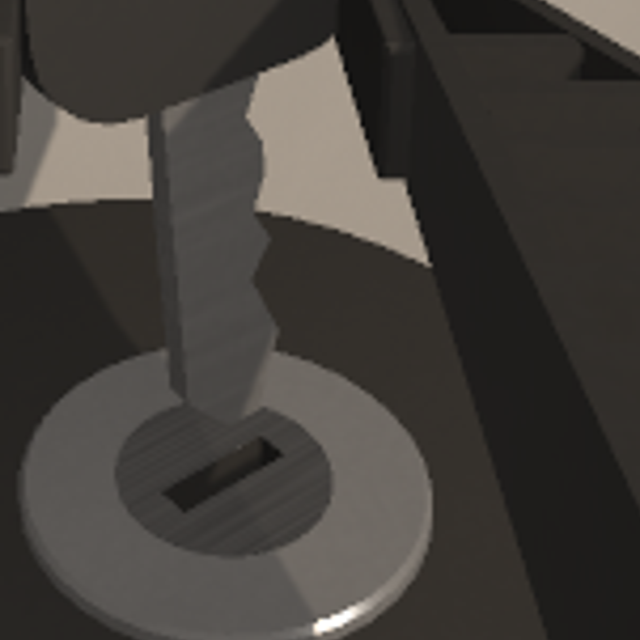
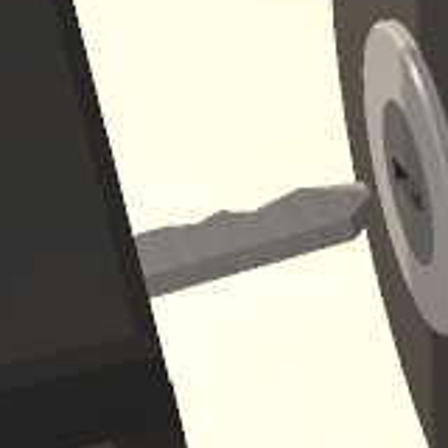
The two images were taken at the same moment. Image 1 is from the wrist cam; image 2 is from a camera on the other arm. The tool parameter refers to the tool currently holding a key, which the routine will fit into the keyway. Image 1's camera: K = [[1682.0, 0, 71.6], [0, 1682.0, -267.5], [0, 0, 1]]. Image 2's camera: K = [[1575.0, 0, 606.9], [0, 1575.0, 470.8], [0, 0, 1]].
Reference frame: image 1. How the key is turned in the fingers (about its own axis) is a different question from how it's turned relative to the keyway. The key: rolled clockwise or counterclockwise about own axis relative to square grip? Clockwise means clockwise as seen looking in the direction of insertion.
counterclockwise
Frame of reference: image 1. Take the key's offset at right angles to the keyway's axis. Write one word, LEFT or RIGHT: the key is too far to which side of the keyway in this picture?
RIGHT
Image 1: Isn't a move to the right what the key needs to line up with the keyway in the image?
No
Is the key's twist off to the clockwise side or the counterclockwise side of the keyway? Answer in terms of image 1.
clockwise
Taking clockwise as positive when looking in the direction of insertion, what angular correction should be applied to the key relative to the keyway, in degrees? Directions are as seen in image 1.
-5°
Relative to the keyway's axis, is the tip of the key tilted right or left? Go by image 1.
right
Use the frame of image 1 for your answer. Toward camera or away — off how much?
2.8 mm away from the camera.
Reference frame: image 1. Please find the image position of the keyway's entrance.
(223, 473)
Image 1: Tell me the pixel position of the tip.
(234, 408)
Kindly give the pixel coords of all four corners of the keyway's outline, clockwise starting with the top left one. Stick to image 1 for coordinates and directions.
(160, 492), (260, 435), (284, 455), (183, 514)
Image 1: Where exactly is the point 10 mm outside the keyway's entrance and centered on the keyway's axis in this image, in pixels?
(223, 347)
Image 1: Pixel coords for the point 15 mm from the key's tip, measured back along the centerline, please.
(219, 215)
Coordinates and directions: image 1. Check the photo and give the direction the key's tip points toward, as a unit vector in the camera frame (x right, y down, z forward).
[0.09, 0.96, 0.28]
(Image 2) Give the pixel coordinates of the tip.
(369, 198)
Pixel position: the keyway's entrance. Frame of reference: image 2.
(407, 183)
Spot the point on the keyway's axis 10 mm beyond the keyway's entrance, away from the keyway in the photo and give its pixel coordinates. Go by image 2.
(295, 206)
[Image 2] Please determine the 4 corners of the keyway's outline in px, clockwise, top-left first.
(392, 154), (420, 188), (423, 215), (395, 179)
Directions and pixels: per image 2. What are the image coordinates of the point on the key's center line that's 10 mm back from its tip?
(260, 229)
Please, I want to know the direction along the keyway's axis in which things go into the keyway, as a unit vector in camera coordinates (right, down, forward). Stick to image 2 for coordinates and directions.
[0.92, -0.25, 0.29]
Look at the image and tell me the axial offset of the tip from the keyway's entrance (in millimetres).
3.1
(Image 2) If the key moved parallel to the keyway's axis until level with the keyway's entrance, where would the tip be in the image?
(402, 191)
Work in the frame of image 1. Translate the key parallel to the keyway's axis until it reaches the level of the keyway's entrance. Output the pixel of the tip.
(234, 445)
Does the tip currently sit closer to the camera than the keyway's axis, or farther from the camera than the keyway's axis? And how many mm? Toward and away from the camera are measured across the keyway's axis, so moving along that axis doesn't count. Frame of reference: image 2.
2.8 mm farther
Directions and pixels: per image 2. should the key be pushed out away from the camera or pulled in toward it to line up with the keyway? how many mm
pulled in toward the camera, 2.8 mm
